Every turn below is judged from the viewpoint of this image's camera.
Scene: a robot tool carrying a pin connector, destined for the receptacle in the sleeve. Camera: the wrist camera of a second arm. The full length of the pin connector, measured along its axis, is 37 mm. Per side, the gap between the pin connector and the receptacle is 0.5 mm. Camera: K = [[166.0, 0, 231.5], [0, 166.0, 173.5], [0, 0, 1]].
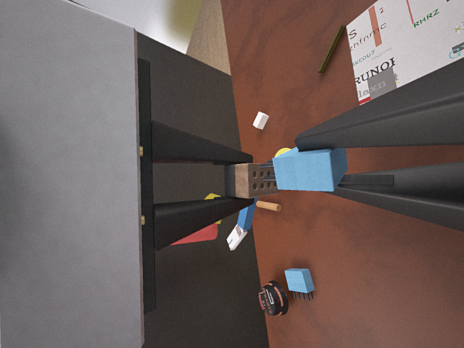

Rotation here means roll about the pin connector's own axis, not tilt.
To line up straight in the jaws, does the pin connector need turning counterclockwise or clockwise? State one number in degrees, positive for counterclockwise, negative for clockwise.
28
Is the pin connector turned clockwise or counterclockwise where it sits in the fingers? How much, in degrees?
28 degrees clockwise
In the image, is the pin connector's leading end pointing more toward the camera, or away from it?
Away
